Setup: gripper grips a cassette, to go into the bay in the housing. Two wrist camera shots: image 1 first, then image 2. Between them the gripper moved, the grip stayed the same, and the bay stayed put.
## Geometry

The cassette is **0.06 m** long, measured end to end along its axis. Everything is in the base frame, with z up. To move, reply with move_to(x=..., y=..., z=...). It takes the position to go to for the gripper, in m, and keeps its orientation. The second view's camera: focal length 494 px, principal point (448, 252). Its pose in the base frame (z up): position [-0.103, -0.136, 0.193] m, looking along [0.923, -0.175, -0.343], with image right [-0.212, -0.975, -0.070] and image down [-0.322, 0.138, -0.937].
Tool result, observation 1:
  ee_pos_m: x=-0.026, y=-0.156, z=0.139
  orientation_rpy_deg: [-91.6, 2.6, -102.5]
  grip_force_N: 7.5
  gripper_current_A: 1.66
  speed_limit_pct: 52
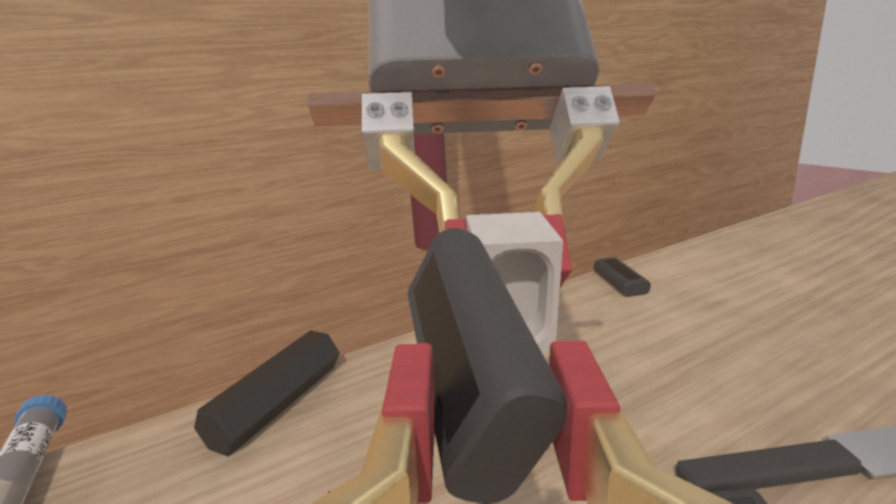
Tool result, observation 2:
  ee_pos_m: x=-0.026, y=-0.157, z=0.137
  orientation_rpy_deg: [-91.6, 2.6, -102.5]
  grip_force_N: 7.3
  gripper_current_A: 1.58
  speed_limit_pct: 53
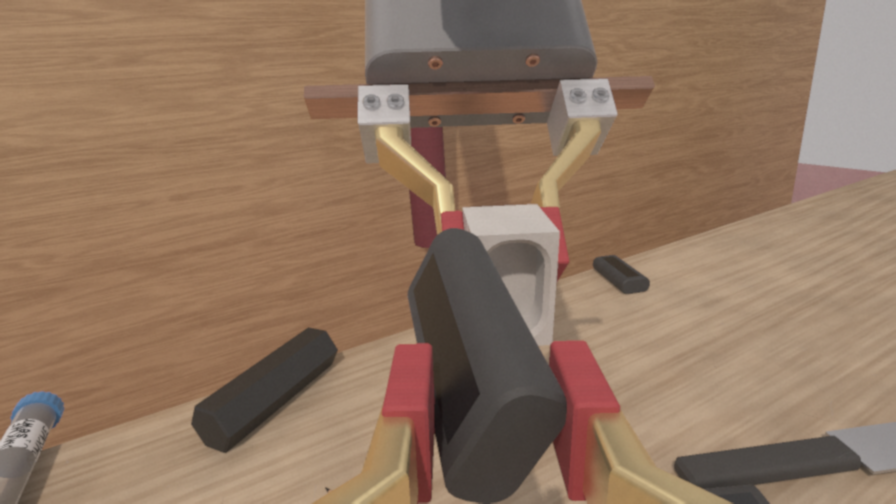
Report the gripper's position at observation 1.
x=-0.026, y=-0.156, z=0.139
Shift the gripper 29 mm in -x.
move_to(x=-0.055, y=-0.157, z=0.137)
